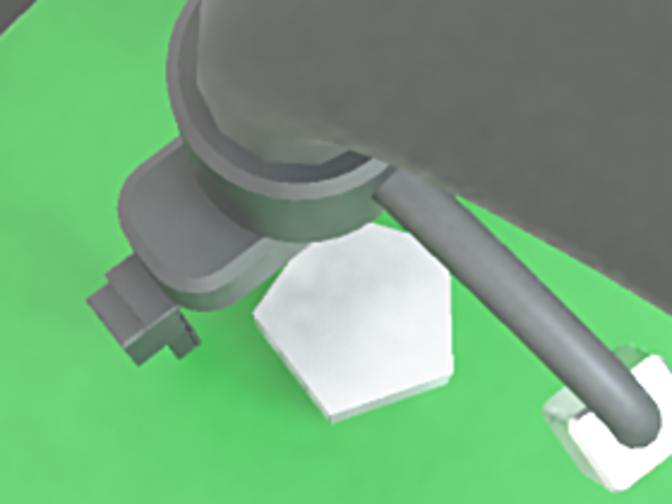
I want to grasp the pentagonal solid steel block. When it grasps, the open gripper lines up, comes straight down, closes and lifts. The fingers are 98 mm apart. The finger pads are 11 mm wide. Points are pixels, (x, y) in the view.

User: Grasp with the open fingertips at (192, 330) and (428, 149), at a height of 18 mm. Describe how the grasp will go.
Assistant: A finger catches its edge, and pushes it aside.
